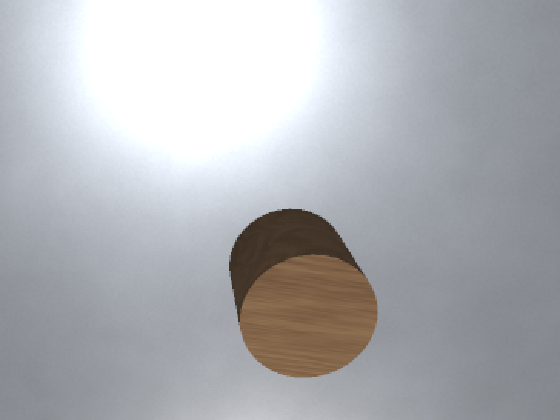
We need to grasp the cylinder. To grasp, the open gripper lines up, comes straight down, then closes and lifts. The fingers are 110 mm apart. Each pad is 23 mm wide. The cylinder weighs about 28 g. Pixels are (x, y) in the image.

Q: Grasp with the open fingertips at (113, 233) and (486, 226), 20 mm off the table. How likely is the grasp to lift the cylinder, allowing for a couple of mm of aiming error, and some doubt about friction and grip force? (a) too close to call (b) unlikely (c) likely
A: a
